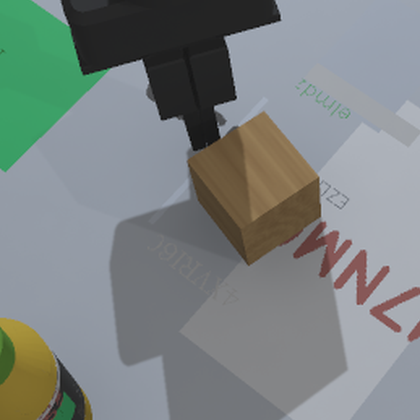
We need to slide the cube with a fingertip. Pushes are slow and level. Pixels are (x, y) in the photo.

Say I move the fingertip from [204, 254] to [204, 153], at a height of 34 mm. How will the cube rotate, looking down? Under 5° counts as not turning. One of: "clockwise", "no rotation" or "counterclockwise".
clockwise
